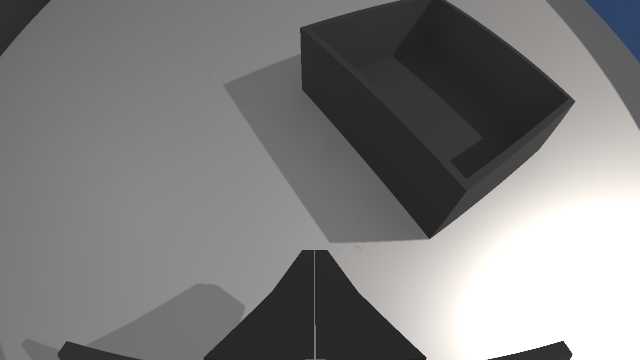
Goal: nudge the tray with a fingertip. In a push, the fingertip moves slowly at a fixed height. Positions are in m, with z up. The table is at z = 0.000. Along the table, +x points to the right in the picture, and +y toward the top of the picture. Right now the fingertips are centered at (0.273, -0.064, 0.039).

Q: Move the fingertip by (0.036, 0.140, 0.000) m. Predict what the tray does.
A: It slides, and turns clockwise by about 25° (seen from above).

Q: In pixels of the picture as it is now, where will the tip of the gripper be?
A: (375, 37)

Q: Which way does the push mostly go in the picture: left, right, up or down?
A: up
